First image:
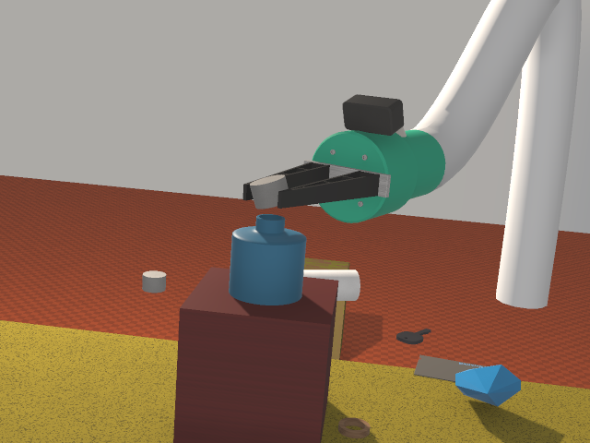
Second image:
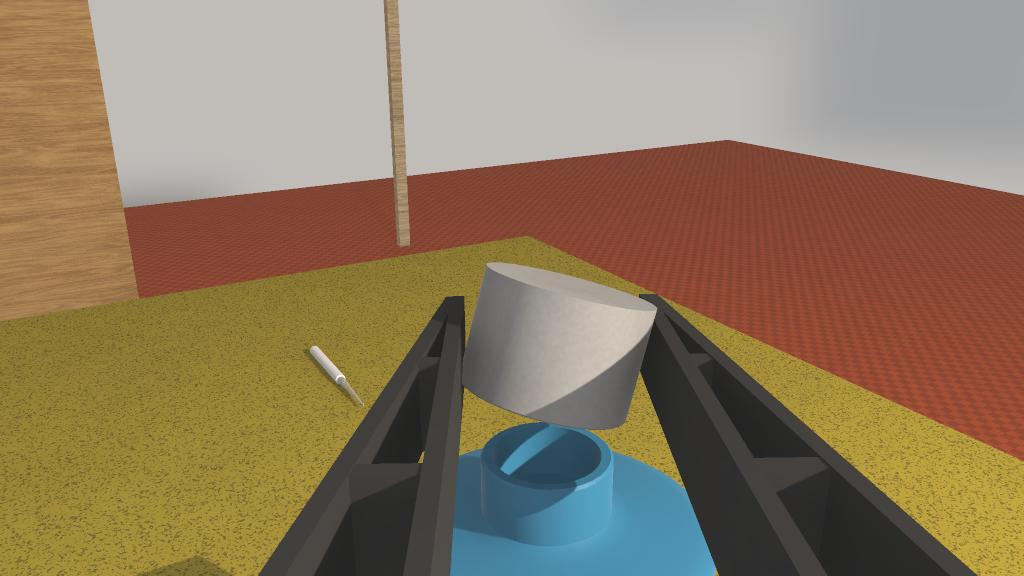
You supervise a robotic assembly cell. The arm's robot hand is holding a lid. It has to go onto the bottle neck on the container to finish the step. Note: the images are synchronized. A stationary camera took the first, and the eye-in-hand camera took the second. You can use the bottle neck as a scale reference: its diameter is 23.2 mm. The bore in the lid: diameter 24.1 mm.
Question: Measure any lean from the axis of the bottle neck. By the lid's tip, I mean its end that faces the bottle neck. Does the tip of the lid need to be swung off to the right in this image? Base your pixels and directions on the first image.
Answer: No.

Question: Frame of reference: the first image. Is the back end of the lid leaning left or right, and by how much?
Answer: Left, 18°

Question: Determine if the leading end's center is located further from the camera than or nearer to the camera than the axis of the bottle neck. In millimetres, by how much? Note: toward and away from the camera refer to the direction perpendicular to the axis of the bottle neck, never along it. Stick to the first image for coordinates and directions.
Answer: 0.0 mm
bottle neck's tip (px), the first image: (270, 217)
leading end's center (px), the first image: (273, 203)
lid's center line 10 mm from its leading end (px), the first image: (270, 191)
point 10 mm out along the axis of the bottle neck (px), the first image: (271, 205)
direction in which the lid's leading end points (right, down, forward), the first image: [0.24, 0.94, 0.23]
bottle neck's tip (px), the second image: (546, 453)
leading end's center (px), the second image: (542, 397)
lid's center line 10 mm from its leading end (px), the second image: (556, 340)
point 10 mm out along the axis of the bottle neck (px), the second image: (547, 402)
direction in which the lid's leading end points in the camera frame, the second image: [-0.24, 0.96, 0.13]
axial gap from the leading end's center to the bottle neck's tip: 11.4 mm
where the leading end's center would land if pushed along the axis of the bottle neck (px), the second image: (541, 455)
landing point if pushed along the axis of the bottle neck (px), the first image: (272, 217)
